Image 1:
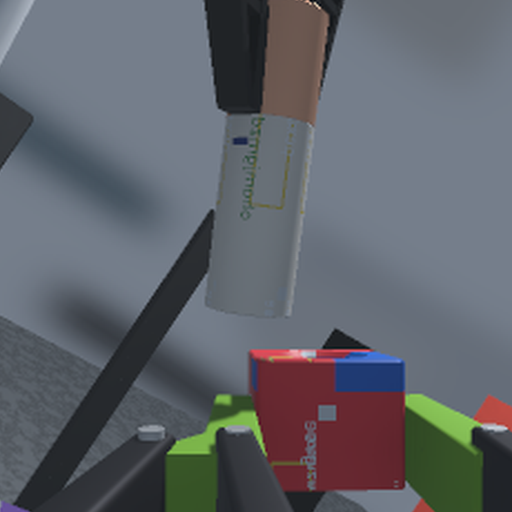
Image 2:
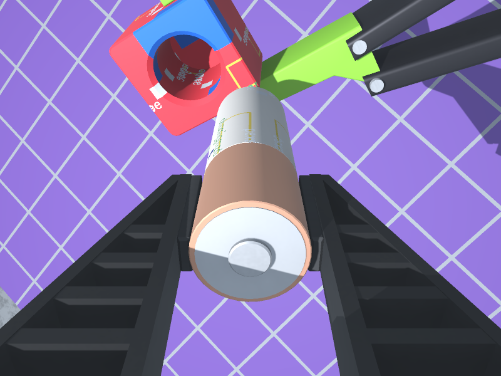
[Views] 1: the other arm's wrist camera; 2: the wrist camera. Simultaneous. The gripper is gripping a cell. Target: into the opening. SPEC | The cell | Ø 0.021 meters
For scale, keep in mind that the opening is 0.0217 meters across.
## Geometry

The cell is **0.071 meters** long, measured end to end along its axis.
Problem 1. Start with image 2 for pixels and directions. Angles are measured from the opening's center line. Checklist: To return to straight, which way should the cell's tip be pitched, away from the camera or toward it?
The tip should be pitched 9° toward the camera.
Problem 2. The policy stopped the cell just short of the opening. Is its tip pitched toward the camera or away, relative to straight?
Its tip is pitched away from the camera.
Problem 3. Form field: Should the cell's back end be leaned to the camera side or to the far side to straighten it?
The back end should be leaned 9° to the far side.
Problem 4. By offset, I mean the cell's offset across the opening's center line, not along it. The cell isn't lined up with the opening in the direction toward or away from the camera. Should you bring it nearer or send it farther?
Nearer
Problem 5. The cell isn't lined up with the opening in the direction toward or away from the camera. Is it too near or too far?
Too far
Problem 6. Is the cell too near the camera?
No
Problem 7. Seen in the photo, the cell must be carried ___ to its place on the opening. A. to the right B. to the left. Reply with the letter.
B
